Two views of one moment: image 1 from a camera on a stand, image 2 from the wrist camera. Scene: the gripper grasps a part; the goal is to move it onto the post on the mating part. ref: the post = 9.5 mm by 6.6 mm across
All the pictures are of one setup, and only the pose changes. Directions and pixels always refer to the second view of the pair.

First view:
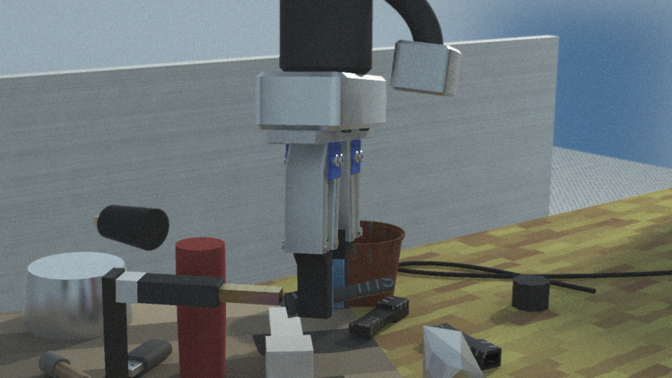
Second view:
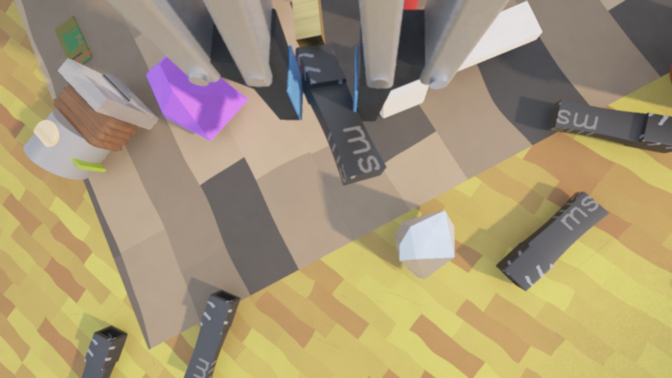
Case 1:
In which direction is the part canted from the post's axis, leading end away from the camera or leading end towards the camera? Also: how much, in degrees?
away, 14 degrees
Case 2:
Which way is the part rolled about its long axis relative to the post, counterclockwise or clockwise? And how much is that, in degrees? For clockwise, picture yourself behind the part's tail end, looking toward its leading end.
clockwise, 26 degrees
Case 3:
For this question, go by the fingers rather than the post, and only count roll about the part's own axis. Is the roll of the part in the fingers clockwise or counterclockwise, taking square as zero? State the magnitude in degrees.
clockwise, 14 degrees
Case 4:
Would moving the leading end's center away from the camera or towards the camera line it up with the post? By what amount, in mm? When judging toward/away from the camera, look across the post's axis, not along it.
towards, 4.7 mm
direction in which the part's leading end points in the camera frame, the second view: [-0.36, -0.88, 0.30]

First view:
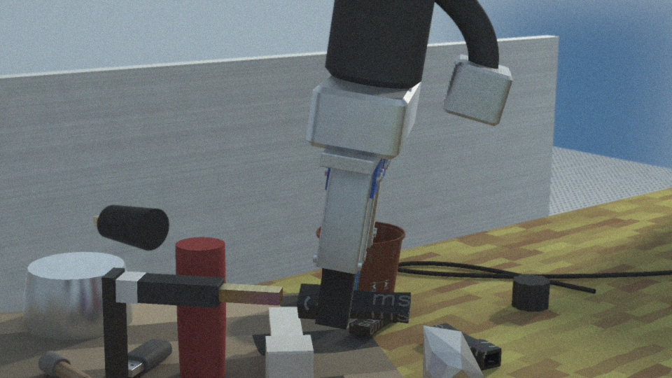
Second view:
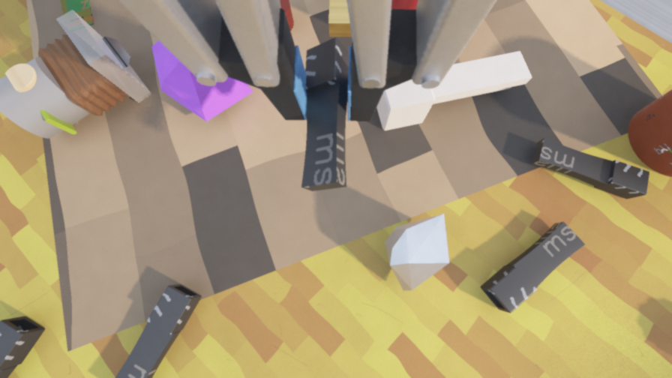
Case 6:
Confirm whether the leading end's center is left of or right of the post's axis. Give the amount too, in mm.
left, 4.5 mm
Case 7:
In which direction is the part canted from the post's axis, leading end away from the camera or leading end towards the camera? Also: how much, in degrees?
0 degrees
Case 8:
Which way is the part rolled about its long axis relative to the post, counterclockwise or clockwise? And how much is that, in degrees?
counterclockwise, 30 degrees
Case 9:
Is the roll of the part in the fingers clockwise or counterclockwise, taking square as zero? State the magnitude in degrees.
counterclockwise, 30 degrees
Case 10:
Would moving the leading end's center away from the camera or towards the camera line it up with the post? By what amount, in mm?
towards, 0.5 mm
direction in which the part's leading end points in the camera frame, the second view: [0.02, -0.97, 0.24]

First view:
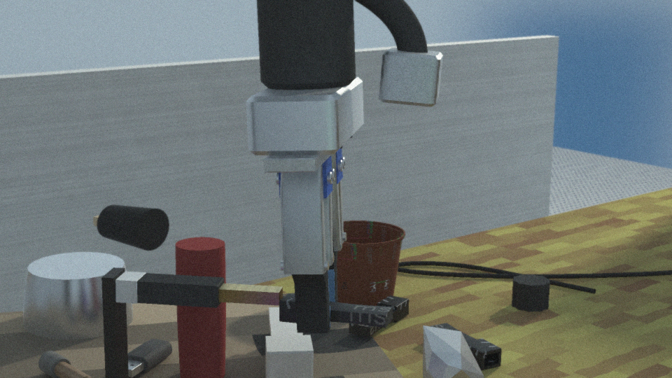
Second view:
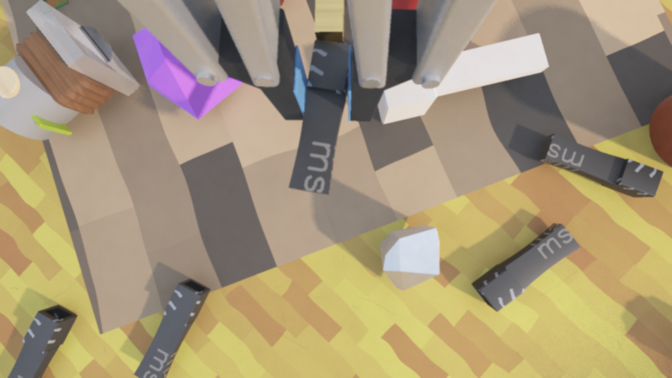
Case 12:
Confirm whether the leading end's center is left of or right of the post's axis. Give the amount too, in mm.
right, 1.9 mm
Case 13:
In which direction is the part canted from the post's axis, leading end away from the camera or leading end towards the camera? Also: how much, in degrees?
0 degrees
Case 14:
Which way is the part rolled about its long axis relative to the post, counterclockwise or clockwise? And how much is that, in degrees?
clockwise, 2 degrees
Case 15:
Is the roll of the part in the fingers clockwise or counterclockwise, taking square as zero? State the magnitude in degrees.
0 degrees
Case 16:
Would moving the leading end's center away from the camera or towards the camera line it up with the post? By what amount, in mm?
towards, 5.9 mm
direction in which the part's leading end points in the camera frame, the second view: [0.16, -0.98, 0.07]

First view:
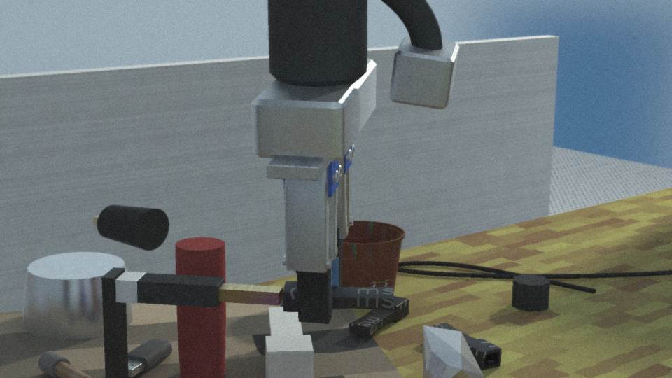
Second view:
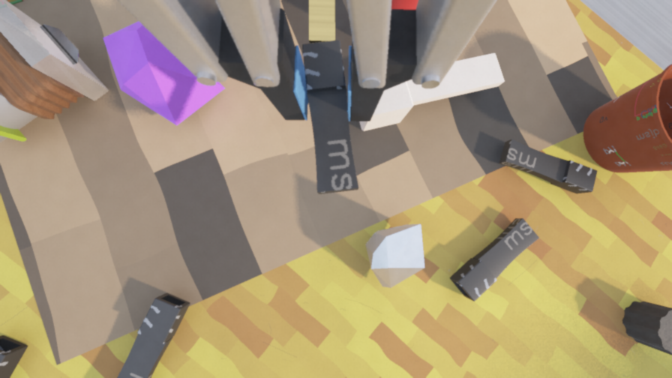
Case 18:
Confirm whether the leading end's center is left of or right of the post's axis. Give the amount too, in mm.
0.0 mm
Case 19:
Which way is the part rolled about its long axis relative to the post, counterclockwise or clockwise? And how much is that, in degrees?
counterclockwise, 6 degrees
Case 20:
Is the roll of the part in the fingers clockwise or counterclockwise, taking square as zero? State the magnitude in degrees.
0 degrees
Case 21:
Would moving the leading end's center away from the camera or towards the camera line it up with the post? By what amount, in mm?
0.0 mm
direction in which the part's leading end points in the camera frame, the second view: [-0.11, -0.99, 0.12]

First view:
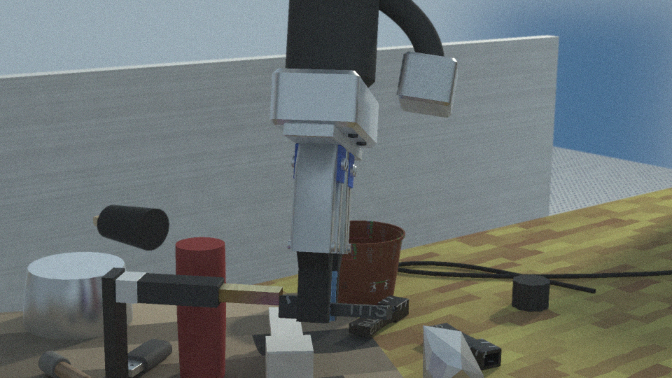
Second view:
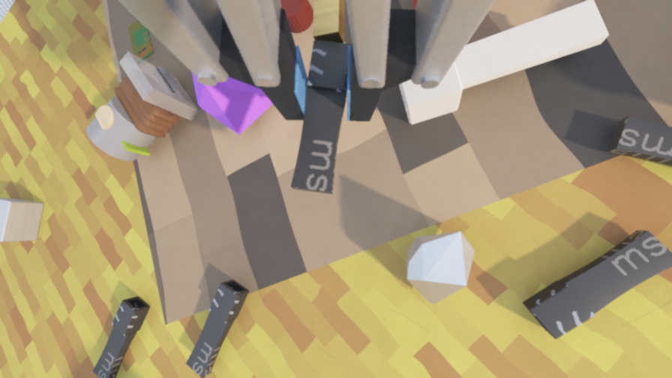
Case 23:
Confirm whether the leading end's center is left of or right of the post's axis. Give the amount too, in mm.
right, 1.9 mm
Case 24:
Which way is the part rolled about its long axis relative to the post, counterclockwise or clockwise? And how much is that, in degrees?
clockwise, 17 degrees
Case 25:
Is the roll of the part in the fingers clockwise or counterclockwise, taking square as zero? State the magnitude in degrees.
0 degrees
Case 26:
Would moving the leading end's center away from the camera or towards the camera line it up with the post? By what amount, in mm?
towards, 4.8 mm
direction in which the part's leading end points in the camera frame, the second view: [0.14, -0.98, 0.12]
